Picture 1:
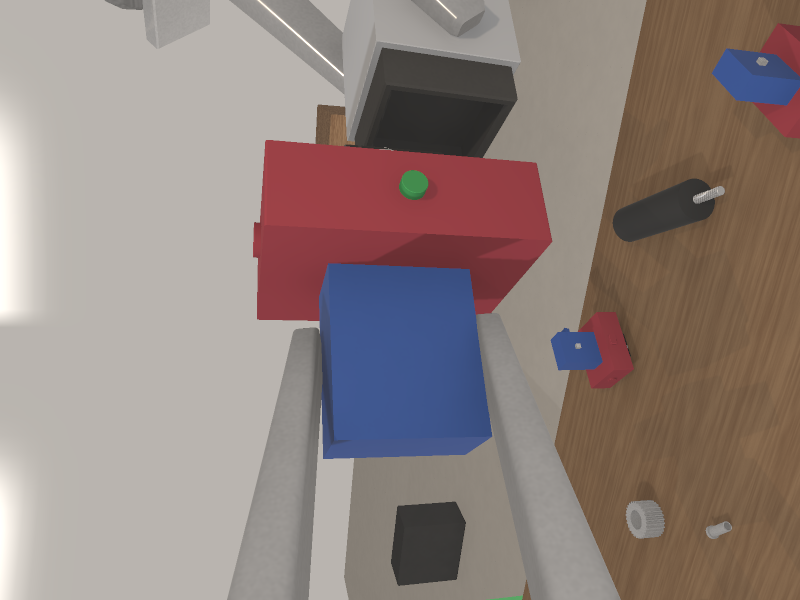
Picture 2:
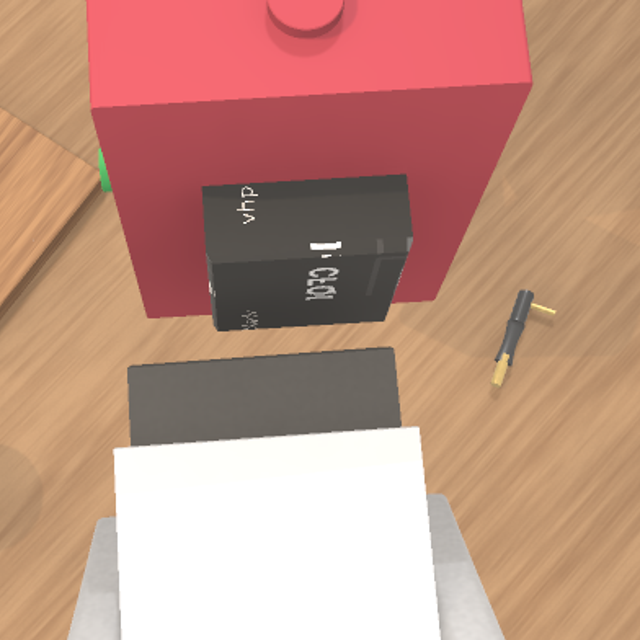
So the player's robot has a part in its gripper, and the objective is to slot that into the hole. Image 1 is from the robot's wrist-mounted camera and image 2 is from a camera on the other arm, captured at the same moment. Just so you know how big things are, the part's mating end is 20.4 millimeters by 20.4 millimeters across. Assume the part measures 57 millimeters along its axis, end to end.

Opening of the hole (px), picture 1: [432, 137]
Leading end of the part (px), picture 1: [383, 177]
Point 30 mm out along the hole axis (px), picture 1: [447, 261]
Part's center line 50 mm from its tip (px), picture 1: [402, 408]
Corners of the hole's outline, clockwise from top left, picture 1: [392, 92], [504, 106], [464, 174], [367, 165]
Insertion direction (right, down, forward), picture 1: [-0.08, -0.91, 0.42]
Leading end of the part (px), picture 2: [305, 295]
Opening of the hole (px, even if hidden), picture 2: [262, 392]
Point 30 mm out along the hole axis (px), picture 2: [245, 153]
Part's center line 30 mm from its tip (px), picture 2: [285, 44]
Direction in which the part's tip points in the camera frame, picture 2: [0.07, 0.98, -0.20]
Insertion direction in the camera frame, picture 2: [0.07, 0.98, -0.20]
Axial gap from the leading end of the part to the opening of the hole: 7.6 mm
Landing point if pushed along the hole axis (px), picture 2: [310, 362]
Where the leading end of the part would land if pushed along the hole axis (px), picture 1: [381, 148]
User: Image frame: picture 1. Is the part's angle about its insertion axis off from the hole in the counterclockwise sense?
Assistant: Yes.
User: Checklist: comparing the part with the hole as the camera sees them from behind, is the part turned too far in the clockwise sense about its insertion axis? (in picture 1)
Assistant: No
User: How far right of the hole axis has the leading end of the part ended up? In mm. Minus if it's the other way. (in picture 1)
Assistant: -11.0
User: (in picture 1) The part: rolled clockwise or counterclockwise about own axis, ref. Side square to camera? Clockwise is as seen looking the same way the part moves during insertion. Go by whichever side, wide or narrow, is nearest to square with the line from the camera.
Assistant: Clockwise
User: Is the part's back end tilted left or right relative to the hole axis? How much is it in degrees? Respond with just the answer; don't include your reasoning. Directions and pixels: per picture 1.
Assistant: 0°
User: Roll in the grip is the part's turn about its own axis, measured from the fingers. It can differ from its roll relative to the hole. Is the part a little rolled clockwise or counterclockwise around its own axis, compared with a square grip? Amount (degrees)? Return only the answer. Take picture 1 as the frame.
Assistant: Clockwise, 15°
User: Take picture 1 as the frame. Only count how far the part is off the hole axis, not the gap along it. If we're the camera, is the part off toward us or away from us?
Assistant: away from us
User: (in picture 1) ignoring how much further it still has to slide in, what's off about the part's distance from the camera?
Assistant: it's too far
